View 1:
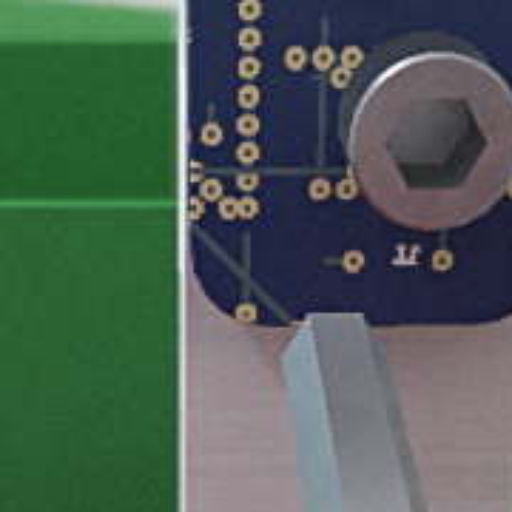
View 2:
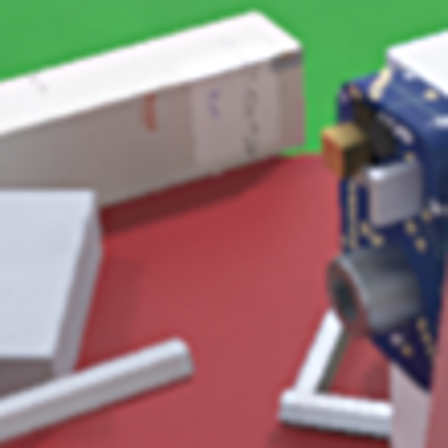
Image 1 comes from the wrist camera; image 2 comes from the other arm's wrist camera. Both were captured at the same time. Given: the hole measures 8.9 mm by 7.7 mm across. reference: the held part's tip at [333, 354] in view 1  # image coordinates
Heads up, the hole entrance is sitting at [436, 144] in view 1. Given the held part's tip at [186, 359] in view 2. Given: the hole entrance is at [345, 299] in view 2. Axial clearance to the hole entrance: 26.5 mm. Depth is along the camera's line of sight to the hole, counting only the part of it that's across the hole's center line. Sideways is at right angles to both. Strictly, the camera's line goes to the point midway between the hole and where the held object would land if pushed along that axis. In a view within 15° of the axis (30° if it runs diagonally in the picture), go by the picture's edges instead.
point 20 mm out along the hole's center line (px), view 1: [469, 201]
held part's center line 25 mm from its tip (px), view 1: [360, 484]
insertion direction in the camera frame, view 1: [-0.03, -0.48, 0.88]
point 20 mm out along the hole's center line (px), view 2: [243, 332]
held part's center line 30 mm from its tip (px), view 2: [32, 413]
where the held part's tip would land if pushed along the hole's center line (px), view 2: [316, 317]
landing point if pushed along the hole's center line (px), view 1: [308, 261]
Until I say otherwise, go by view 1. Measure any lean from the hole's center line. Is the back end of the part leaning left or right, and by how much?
Left, 2°
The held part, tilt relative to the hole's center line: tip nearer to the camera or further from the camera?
nearer
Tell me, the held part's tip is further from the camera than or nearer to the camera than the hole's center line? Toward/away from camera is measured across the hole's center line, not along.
further
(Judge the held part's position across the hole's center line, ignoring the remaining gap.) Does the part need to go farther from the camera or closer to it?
Closer to the camera, by 4.9 mm.
